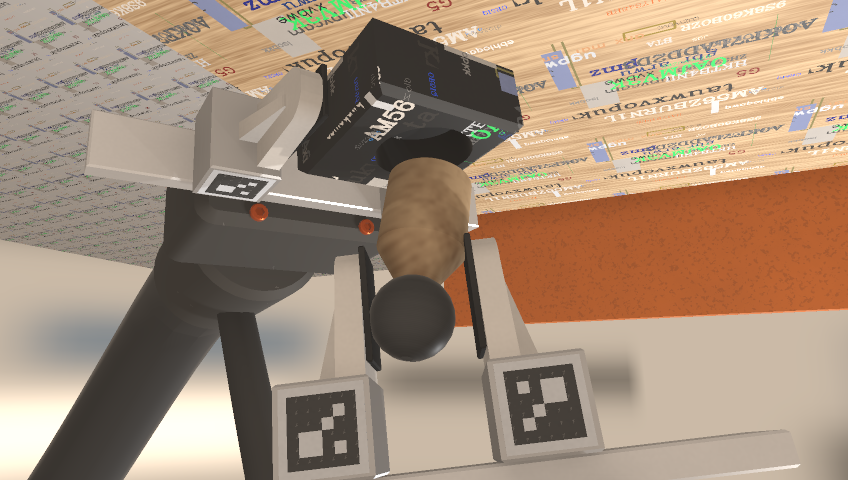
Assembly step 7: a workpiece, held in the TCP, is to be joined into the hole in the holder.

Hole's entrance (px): (424, 153)
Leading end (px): (430, 182)
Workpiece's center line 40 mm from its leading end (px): (407, 354)
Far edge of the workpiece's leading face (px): (431, 205)
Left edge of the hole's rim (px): (375, 159)
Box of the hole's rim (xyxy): [375, 127, 472, 176]
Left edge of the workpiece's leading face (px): (391, 181)
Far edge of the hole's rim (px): (426, 175)
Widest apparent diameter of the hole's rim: 98 px
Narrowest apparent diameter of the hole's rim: 47 px
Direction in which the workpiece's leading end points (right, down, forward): [0.11, -0.85, 0.52]
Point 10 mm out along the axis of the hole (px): (429, 193)
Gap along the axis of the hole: 7.4 mm

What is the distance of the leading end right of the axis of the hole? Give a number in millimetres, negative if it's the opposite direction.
0.5

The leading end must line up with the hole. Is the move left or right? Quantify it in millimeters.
Left, 0.5 mm

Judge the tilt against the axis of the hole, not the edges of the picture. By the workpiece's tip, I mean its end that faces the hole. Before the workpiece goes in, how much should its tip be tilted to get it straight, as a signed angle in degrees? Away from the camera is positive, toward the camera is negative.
-12°

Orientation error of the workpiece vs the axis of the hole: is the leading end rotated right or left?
Right

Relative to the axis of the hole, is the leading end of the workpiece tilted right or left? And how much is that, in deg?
Right, 12 degrees
